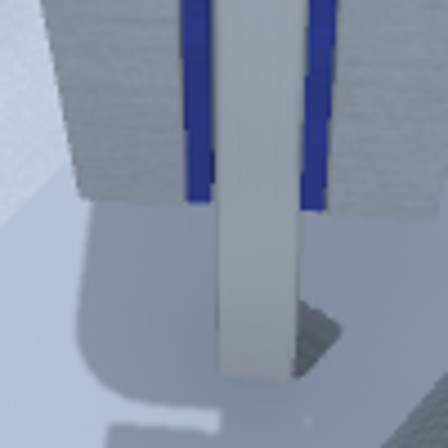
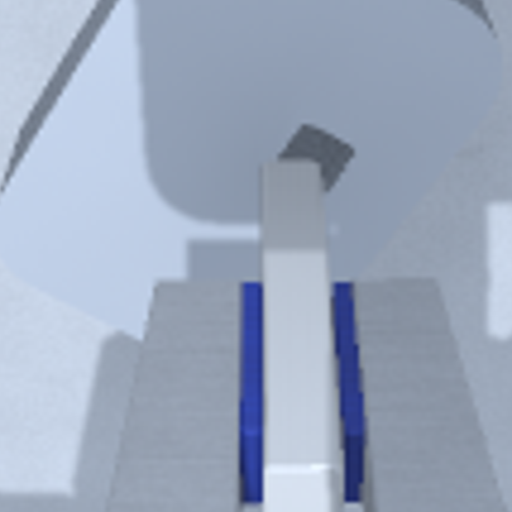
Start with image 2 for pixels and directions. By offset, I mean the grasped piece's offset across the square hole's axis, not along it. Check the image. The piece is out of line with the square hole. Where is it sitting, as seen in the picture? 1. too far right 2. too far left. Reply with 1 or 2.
2
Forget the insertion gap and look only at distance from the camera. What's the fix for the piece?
Move it toward the camera.
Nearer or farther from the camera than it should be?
farther
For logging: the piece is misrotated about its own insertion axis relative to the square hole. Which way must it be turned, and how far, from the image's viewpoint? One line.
clockwise 32 degrees
